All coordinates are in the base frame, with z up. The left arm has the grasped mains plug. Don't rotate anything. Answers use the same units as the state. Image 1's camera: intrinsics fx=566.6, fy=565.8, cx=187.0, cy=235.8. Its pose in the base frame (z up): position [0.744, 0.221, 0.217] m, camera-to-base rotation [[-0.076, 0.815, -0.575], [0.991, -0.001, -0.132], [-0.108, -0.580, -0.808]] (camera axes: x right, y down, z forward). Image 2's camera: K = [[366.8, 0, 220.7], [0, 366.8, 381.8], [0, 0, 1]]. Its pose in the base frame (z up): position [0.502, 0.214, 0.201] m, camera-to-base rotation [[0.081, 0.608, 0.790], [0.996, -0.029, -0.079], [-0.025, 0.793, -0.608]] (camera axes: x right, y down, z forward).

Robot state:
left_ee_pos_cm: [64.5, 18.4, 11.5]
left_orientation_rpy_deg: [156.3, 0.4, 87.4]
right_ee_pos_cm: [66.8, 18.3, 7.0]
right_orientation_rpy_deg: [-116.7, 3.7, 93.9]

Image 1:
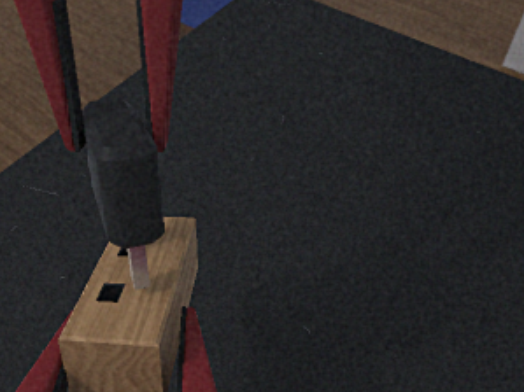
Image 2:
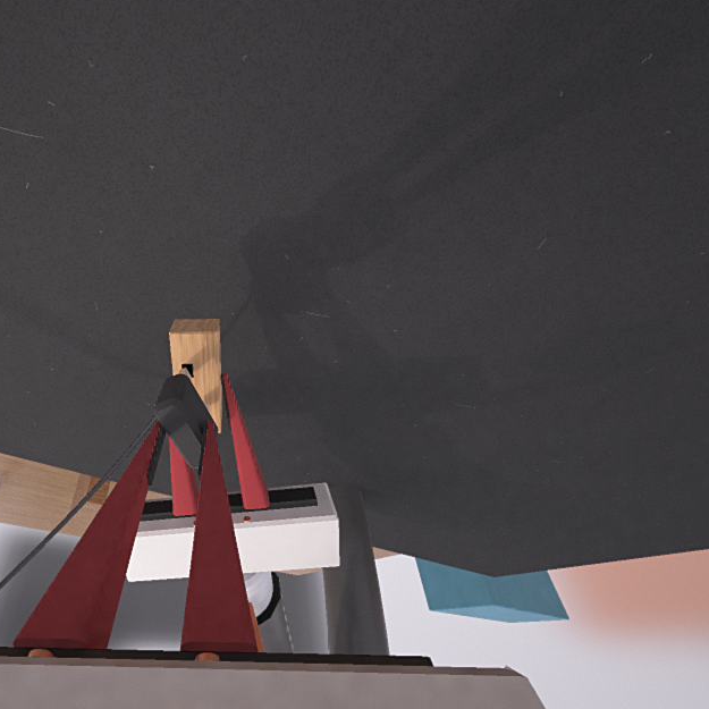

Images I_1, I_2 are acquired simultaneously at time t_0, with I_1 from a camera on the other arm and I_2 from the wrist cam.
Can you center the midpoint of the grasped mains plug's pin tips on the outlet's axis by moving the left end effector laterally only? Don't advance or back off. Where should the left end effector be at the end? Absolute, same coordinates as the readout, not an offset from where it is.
[64.6, 18.0, 11.5]

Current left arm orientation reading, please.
[156.3, 0.4, 87.4]
